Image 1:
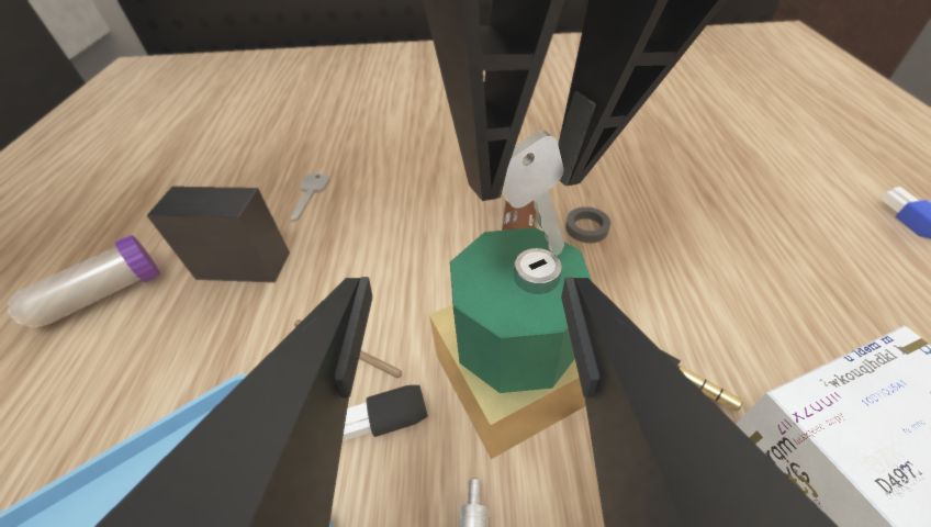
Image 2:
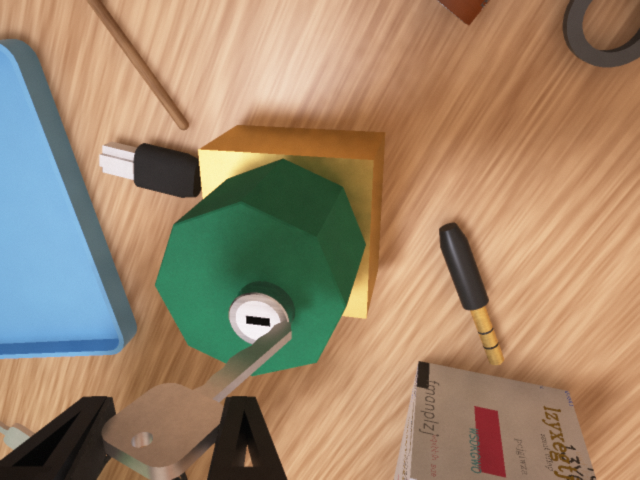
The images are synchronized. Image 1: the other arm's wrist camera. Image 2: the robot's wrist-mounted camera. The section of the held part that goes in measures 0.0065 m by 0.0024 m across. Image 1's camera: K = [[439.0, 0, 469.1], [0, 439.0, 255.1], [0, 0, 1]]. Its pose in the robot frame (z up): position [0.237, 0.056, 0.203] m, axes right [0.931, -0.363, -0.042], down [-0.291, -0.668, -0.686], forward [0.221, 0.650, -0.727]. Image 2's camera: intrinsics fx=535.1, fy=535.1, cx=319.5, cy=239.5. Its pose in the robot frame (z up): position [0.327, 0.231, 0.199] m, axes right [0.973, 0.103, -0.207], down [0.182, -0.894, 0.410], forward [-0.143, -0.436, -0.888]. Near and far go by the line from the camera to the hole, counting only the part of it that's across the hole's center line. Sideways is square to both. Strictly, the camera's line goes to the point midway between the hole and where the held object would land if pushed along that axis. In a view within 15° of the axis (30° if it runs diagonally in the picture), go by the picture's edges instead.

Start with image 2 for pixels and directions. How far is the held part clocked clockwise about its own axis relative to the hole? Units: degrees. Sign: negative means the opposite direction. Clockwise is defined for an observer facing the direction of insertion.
0
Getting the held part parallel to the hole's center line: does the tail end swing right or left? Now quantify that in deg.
Right, 17°
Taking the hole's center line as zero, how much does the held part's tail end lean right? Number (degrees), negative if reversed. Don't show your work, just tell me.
-17
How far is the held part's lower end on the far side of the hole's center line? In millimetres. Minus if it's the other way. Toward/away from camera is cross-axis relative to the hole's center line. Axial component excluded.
-4.2
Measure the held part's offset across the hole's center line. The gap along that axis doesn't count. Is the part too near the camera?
Yes
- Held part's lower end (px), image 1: [556, 252]
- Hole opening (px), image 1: [537, 264]
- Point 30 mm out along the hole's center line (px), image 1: [544, 199]
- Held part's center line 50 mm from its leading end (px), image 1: [524, 153]
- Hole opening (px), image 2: [258, 321]
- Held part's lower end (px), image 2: [287, 325]
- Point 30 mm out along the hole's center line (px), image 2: [215, 396]
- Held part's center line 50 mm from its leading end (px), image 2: [138, 450]
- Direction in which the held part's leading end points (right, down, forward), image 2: [0.51, -0.34, 0.79]
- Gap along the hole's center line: 1.4 mm
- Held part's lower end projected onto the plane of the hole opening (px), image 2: [288, 322]
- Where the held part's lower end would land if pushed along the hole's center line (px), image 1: [556, 254]
